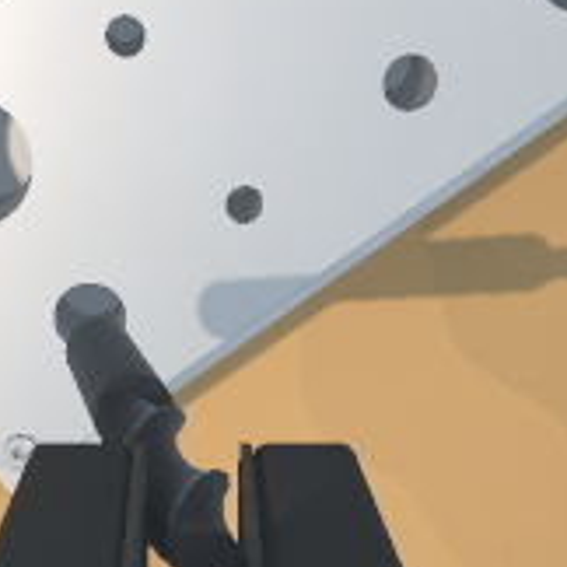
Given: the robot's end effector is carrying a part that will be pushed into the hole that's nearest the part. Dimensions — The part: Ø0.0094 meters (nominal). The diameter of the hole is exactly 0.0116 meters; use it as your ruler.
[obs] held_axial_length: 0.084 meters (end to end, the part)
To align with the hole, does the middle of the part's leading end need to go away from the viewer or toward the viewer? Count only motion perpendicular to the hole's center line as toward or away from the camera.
away

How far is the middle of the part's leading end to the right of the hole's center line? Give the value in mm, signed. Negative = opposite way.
+1.5

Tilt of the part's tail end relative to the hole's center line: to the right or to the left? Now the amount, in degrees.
7° right

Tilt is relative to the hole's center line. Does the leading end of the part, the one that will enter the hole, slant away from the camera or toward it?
away

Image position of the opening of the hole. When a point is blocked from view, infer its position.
(90, 318)

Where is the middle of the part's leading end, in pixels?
(98, 350)

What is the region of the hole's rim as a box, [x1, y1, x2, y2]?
[53, 282, 126, 353]

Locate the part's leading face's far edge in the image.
(97, 377)

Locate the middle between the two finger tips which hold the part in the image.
(192, 511)

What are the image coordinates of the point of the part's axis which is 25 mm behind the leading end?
(121, 390)

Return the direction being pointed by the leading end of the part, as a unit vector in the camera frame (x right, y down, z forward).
[-0.18, -0.33, 0.93]

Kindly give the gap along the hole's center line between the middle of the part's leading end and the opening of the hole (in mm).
24.9

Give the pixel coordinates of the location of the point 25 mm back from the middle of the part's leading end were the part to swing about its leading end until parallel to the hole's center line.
(94, 416)

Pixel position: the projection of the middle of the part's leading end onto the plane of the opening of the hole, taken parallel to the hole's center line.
(101, 299)
